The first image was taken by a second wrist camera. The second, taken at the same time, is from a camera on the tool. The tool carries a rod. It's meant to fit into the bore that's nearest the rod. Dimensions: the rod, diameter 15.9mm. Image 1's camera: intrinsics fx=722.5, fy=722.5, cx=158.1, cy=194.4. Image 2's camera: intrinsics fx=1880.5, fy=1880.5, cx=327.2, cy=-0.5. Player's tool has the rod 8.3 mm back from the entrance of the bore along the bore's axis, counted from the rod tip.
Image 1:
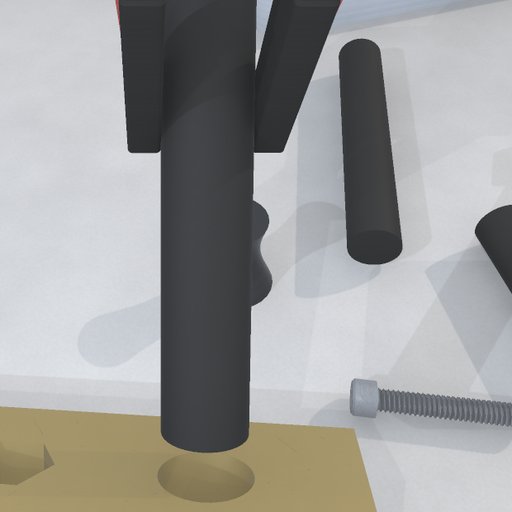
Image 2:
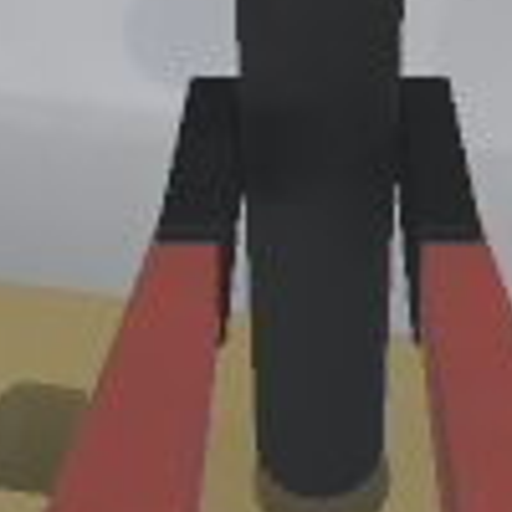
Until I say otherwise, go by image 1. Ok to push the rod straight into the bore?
Yes. It's lined up and straight, so slide it straight in.
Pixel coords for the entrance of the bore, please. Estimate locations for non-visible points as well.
(205, 475)
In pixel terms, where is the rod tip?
(204, 431)
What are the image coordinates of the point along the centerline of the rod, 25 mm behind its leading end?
(205, 296)
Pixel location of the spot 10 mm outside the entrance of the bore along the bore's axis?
(206, 423)
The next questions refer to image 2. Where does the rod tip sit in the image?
(319, 440)
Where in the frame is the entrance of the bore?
(321, 477)
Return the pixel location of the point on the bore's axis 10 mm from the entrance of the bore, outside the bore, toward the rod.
(321, 436)
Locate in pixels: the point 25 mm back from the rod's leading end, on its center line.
(319, 327)
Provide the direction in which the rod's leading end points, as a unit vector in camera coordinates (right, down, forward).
[0.00, 0.69, 0.72]
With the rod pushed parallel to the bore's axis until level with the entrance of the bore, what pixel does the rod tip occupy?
(319, 474)
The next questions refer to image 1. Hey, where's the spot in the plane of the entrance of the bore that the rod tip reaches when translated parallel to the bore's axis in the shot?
(204, 474)
